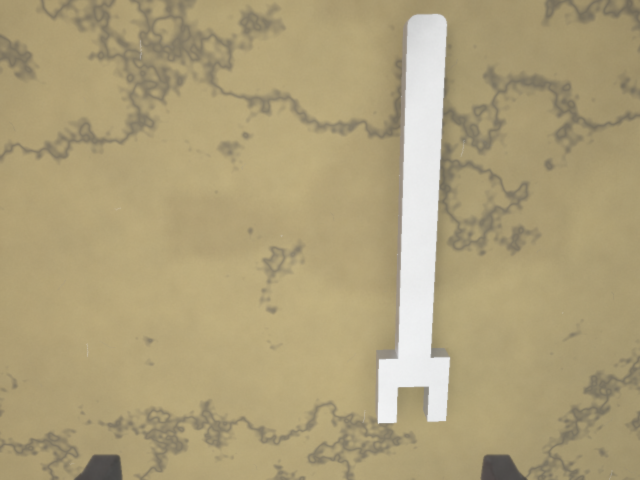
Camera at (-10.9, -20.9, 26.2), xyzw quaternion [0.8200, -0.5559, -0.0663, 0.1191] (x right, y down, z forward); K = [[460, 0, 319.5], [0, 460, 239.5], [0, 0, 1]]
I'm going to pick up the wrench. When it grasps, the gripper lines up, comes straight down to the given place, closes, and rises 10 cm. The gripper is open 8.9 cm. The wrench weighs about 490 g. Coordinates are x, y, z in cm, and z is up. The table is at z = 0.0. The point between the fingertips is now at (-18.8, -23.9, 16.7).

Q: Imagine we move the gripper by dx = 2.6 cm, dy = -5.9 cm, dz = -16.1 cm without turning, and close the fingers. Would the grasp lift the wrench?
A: Yes.

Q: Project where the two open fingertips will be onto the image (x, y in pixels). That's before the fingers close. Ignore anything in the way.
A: (340, 256) and (491, 258)

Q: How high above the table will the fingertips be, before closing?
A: 0.6 cm
